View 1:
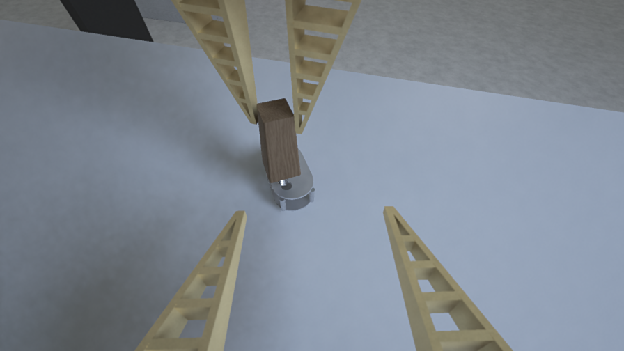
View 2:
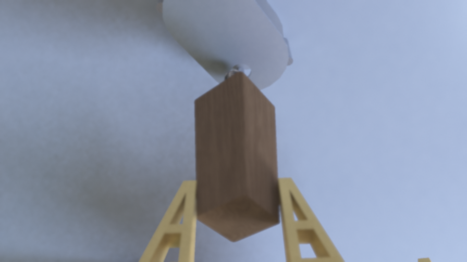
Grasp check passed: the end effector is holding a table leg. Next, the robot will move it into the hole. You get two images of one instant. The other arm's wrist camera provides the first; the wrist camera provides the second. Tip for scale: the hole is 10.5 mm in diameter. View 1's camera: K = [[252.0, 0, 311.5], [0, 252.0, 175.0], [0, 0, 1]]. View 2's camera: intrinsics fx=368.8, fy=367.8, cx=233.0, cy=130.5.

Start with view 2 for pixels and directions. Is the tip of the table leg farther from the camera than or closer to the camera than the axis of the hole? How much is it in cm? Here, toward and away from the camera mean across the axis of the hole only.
0.0 cm
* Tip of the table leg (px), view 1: [282, 181]
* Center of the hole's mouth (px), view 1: [286, 185]
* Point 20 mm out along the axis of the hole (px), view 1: [285, 172]
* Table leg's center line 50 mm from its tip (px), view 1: [278, 144]
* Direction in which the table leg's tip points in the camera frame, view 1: [-0.03, 0.60, 0.80]
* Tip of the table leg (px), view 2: [234, 77]
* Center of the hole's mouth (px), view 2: [240, 72]
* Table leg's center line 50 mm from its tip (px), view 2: [236, 149]
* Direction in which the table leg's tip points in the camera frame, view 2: [-0.02, -0.69, 0.73]
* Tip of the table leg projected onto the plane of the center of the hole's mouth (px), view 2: [234, 72]
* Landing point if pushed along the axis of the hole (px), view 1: [283, 184]
